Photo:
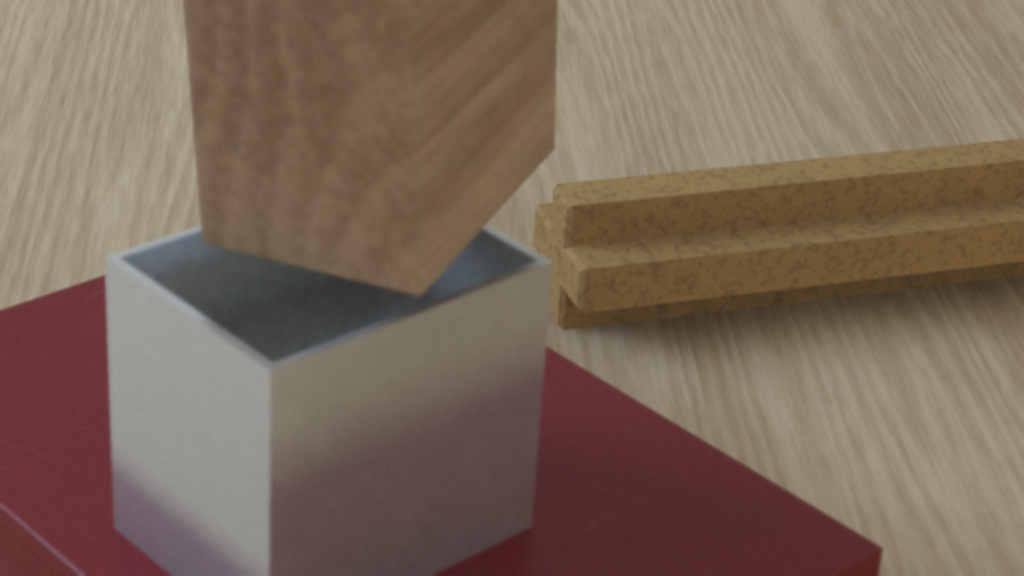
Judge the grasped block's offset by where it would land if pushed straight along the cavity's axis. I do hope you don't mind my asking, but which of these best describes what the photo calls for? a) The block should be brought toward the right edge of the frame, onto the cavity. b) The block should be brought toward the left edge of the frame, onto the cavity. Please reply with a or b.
b
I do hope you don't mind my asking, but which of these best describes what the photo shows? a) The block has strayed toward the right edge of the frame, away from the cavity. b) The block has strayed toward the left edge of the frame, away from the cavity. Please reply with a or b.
a
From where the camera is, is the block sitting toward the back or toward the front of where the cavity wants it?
back
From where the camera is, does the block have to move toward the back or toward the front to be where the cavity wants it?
front
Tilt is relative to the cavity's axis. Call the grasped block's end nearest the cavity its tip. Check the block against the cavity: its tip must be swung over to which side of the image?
Left
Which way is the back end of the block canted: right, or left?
It's canted left.
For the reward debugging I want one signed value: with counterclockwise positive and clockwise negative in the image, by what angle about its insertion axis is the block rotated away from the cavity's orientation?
24°
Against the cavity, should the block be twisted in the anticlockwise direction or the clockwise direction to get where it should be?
clockwise
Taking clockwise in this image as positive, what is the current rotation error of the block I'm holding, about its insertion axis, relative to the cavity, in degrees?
-24°
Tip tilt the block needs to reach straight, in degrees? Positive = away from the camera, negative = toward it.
-2°
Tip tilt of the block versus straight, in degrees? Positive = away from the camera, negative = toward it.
+2°
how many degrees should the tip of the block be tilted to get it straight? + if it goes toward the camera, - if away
+2°
